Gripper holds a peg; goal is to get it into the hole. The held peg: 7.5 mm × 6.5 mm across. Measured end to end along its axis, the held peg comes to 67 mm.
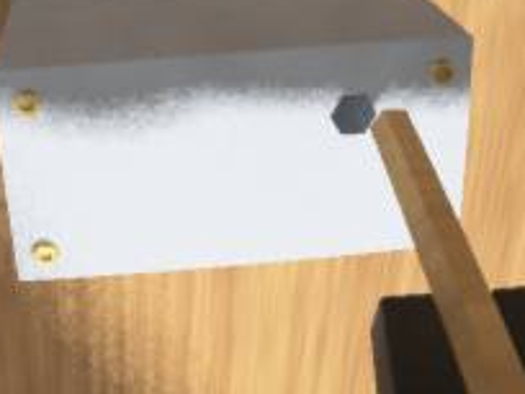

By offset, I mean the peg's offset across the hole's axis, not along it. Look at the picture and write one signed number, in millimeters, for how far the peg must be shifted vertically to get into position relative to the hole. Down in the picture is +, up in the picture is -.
+1.5 mm

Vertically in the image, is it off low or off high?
High

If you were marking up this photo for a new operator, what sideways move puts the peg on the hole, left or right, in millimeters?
Left, 4.0 mm

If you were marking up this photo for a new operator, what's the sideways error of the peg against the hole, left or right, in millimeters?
Right, 4.0 mm

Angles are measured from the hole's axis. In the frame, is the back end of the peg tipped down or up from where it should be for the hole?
down

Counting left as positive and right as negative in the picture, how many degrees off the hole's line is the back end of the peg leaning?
4.1°
